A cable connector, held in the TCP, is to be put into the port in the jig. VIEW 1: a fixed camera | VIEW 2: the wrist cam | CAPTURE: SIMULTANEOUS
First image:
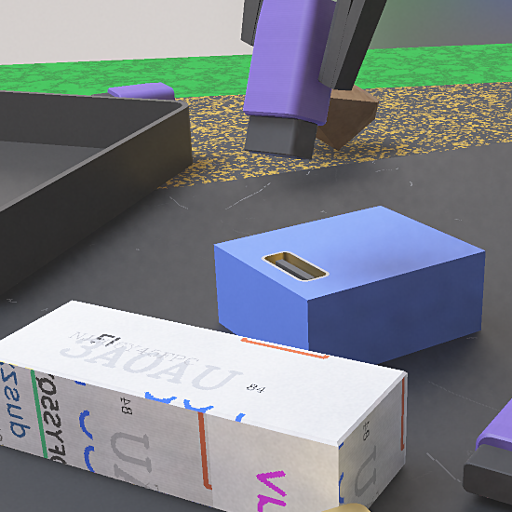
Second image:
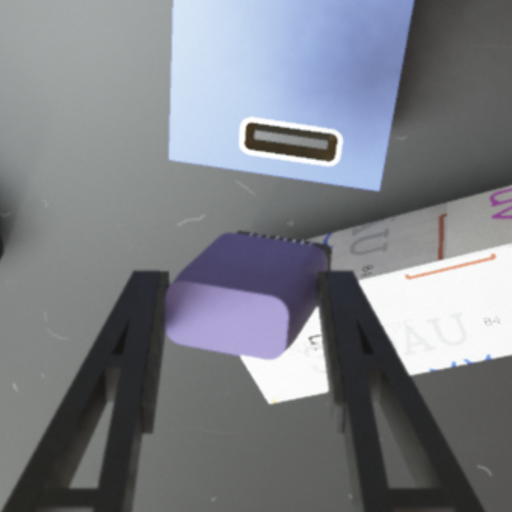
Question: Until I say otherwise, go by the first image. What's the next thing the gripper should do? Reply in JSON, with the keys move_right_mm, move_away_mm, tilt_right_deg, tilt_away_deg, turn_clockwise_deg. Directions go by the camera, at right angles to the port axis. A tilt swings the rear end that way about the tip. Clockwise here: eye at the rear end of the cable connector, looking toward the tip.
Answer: {"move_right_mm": 3.4, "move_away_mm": 5.1, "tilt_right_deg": -12, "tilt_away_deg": -19, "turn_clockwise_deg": 5}
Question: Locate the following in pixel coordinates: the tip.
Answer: (277, 155)
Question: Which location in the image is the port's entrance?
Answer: (294, 266)
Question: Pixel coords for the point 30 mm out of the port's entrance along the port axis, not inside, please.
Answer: (291, 147)
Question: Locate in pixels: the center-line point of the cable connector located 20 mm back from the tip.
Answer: (292, 68)
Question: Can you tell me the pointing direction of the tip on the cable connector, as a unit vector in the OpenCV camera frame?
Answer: [-0.18, 0.98, 0.13]
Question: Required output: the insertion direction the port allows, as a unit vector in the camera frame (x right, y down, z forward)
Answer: [0.01, 0.89, 0.45]
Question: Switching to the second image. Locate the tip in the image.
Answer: (281, 254)
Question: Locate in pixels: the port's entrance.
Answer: (290, 141)
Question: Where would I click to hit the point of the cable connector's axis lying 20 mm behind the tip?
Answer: (251, 289)
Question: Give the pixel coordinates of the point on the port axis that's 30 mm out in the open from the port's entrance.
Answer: (270, 230)
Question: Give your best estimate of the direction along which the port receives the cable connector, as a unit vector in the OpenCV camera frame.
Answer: [0.16, -0.59, 0.79]
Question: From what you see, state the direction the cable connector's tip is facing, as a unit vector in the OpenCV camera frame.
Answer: [0.29, -0.25, 0.92]
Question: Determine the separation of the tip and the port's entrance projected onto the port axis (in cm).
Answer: 2.97
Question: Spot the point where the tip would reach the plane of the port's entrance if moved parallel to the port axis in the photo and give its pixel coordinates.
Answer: (300, 165)
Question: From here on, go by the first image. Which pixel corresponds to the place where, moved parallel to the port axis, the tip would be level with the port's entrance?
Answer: (281, 274)
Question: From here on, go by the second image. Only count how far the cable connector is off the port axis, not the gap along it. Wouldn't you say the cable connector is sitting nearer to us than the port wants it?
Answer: No
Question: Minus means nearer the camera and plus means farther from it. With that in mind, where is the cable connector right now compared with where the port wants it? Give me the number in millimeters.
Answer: +5.3 mm
